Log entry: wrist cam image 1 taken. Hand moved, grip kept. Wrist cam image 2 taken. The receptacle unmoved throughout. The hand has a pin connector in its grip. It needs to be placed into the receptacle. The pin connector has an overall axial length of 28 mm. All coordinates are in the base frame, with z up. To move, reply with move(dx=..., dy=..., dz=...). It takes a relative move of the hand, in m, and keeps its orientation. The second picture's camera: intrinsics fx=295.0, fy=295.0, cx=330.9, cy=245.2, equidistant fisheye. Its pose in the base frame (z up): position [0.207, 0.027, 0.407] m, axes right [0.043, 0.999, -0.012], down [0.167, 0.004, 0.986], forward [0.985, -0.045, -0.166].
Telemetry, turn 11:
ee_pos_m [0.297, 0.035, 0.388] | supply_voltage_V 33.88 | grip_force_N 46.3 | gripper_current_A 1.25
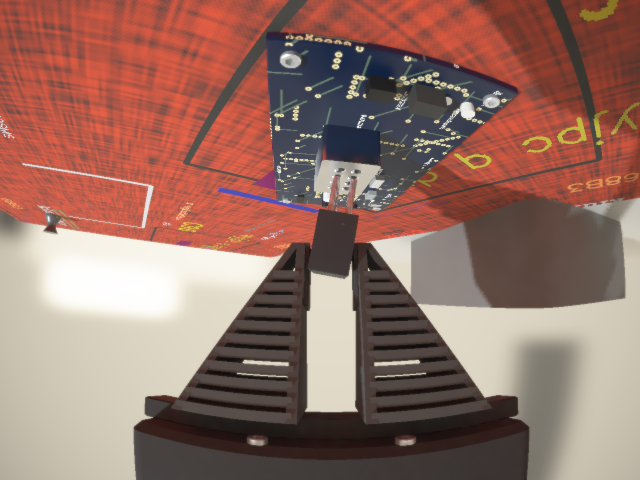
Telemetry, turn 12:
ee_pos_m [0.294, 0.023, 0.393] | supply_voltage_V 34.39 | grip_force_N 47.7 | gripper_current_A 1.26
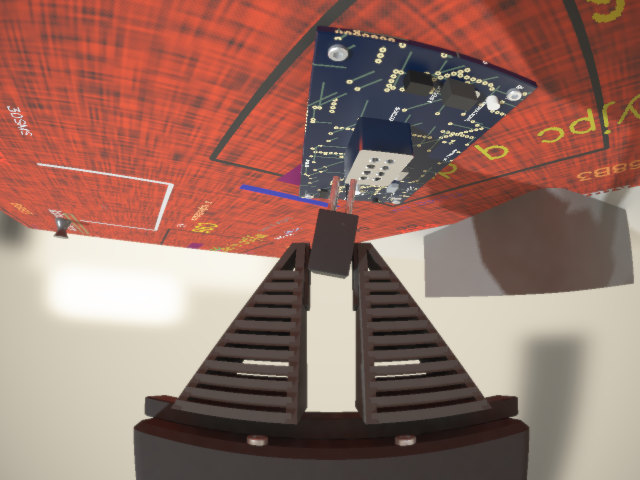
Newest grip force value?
47.7 N

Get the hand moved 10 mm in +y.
move(dx=0.000, dy=0.010, dz=0.000)

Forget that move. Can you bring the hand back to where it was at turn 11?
move(dx=0.003, dy=0.012, dz=-0.005)
